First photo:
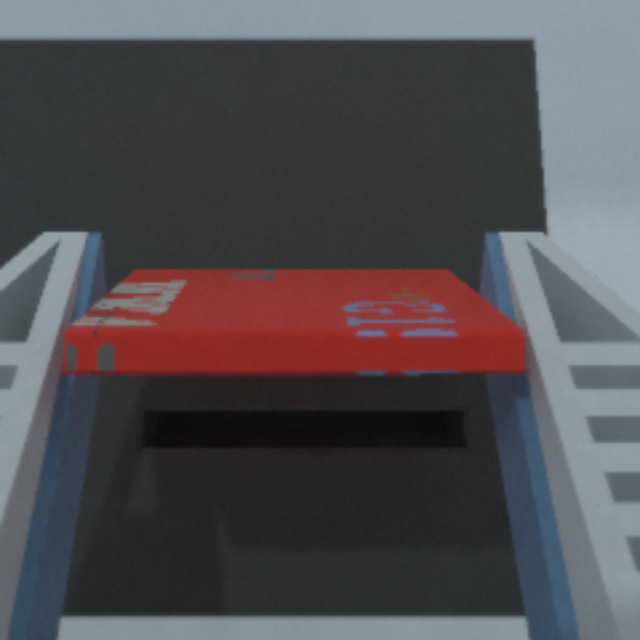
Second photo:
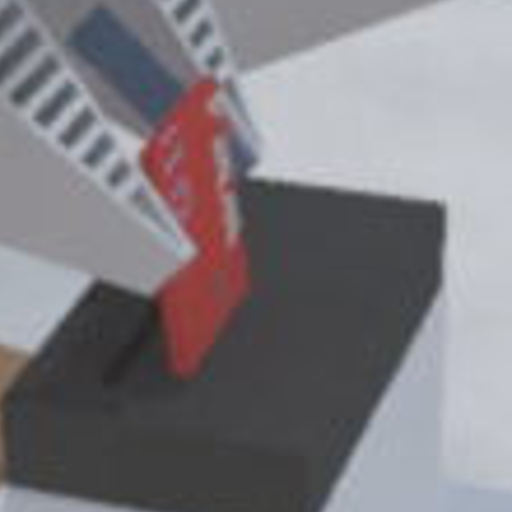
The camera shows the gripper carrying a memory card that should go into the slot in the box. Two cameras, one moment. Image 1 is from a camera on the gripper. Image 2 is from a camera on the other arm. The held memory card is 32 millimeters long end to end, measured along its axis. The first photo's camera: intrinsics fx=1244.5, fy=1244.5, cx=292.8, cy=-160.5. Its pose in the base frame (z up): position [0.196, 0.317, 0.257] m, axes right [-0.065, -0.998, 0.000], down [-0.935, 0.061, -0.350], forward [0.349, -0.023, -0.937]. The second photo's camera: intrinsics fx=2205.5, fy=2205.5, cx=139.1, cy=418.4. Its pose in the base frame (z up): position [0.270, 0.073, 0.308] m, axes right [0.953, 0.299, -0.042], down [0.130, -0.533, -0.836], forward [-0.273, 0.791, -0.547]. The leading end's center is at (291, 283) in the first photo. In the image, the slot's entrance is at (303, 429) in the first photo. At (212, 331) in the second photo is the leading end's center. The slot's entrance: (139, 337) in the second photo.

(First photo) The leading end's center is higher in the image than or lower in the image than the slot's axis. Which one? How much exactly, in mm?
10.4 mm higher
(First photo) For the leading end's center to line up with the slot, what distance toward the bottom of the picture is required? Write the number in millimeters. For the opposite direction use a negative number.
+10.4
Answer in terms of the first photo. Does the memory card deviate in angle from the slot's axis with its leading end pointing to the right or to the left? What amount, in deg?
0 degrees
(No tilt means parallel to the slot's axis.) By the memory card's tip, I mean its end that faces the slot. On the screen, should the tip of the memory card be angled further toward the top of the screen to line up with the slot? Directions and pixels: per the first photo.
No
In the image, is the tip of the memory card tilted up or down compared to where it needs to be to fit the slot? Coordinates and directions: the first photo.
up
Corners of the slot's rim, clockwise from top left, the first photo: (142, 411), (464, 411), (465, 448), (141, 448)
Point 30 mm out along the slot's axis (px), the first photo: (308, 483)
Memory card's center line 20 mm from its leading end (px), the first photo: (293, 320)
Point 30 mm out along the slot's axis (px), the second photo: (129, 138)
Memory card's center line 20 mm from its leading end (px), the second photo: (191, 197)
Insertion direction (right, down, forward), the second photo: [0.04, 0.84, 0.55]
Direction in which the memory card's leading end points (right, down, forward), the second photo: [0.16, 0.85, 0.51]
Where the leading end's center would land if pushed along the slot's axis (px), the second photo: (213, 346)
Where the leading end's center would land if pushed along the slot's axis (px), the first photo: (291, 284)
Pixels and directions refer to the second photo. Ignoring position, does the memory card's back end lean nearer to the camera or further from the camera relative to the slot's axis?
Further
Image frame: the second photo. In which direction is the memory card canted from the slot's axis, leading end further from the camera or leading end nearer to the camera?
Nearer
